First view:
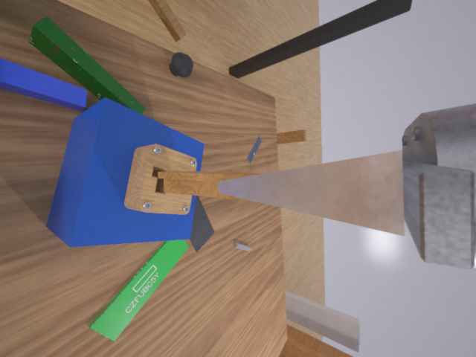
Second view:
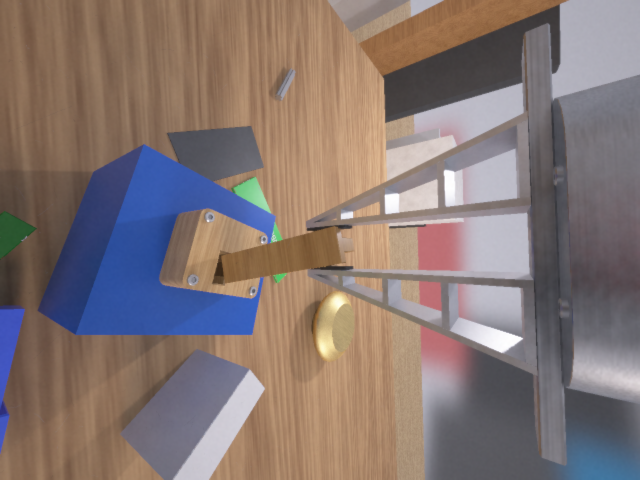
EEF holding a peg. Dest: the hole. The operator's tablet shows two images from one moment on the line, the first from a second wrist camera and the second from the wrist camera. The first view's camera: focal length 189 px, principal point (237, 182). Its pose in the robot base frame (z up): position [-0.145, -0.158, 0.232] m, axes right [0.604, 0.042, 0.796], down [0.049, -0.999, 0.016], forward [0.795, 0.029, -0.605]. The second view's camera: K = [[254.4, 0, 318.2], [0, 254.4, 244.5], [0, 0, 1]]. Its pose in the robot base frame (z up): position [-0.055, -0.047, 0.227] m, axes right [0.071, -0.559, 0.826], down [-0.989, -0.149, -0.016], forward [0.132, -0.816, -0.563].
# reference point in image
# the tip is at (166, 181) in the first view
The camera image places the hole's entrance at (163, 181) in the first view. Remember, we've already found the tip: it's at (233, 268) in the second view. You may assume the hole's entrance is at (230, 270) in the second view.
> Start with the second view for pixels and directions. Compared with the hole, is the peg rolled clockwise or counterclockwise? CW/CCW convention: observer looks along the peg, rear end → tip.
Counterclockwise
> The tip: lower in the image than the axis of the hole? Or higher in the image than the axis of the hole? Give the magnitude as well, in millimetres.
1.2 mm higher
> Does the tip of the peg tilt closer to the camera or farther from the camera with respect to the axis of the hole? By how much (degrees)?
2° closer
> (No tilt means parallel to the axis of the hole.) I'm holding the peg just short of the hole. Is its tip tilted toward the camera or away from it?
Toward the camera.
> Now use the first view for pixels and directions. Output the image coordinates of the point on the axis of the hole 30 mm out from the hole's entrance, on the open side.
(184, 181)
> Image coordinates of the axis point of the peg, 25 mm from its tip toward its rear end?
(189, 182)
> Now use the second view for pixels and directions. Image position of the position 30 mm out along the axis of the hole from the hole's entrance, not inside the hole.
(261, 272)
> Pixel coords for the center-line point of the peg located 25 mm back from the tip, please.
(261, 262)
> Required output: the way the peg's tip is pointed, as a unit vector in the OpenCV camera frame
[-0.84, 0.19, 0.51]
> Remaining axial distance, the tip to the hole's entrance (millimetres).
3.4 mm
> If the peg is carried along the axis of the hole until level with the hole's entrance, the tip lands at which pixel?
(230, 268)
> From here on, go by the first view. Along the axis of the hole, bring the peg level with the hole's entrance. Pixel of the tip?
(164, 181)
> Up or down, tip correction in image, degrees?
Down 2°
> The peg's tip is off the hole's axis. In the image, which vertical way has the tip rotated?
Up
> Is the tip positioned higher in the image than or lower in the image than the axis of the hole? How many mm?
0.2 mm lower
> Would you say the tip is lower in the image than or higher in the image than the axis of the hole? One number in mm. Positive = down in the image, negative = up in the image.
0.2
